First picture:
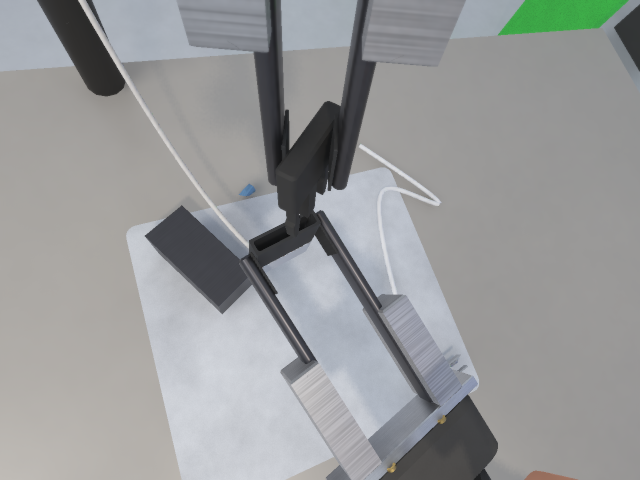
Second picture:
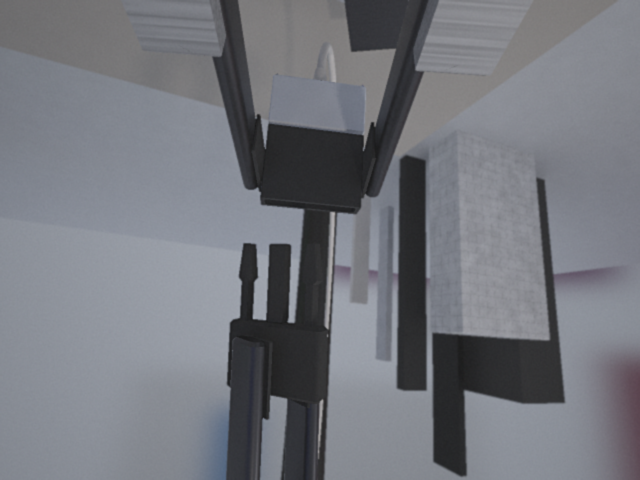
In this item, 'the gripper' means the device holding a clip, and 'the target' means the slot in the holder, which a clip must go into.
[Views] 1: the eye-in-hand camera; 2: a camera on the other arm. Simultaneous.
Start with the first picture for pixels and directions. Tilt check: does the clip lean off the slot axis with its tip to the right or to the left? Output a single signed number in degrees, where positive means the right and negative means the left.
8

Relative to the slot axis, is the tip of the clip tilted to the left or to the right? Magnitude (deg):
Right, 8°

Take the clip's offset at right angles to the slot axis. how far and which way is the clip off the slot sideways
5.9 mm right

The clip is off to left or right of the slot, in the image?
Right

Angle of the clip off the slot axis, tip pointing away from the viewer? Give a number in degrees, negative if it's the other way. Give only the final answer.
-4

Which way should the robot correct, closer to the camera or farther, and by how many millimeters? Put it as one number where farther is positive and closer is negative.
-7.0 mm

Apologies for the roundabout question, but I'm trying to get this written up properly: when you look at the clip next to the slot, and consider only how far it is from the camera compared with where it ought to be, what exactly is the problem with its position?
It's too far from the camera

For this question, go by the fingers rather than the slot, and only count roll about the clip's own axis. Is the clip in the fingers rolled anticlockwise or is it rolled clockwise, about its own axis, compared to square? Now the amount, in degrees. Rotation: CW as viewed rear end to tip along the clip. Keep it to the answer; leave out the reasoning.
Clockwise, 26°

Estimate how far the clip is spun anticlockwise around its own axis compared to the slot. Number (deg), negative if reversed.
29

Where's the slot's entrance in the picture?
(285, 231)

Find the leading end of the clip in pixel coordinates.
(306, 211)

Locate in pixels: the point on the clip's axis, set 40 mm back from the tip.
(310, 154)

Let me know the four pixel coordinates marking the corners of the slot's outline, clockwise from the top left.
(252, 241), (311, 212), (317, 221), (258, 252)

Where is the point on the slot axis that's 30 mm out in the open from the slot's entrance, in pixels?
(293, 206)

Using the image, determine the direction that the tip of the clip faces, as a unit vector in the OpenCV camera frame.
[-0.06, 0.41, 0.91]

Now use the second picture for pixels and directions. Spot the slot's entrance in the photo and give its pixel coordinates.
(310, 206)

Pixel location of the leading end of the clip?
(280, 243)

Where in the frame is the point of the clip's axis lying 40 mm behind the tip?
(275, 364)

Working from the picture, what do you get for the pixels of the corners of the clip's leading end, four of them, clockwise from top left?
(242, 243), (315, 243), (320, 244), (249, 244)

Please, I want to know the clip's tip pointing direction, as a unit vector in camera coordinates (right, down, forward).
[0.03, -1.00, 0.08]

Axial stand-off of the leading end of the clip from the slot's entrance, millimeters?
14.2 mm

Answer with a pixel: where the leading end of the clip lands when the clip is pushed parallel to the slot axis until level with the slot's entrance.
(284, 203)

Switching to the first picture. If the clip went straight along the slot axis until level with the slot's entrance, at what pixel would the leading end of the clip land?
(302, 222)

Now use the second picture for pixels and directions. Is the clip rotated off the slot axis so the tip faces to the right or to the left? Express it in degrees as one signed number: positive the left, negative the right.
3
